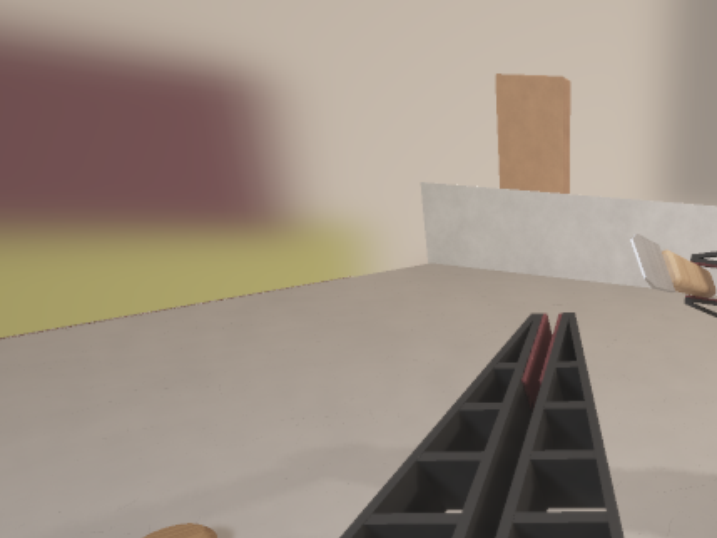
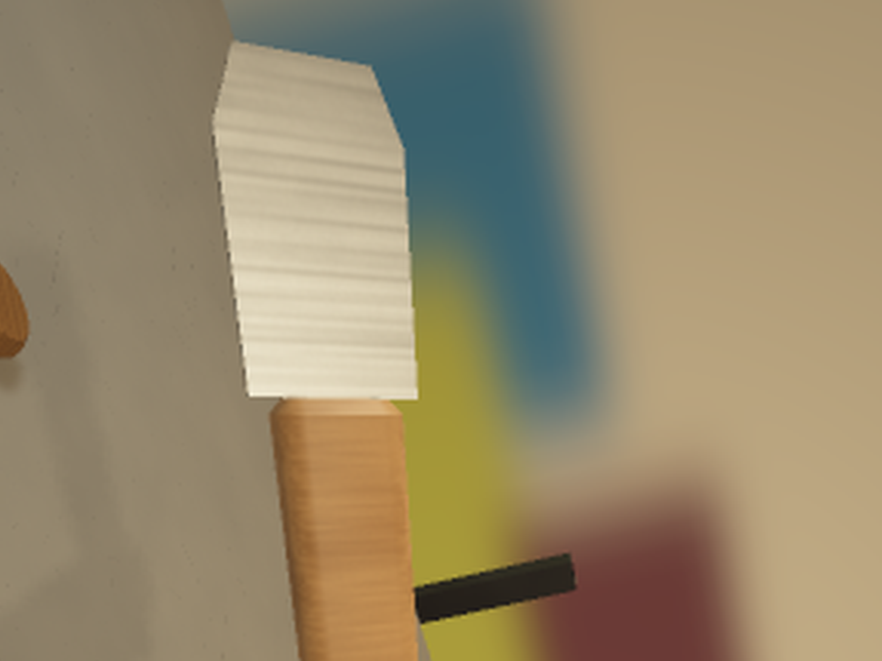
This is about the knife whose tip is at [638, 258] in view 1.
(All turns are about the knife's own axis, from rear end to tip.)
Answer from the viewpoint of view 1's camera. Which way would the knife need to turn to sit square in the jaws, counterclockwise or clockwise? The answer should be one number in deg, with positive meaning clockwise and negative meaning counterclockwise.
29
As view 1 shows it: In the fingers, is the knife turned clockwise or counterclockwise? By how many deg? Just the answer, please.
29 degrees counterclockwise
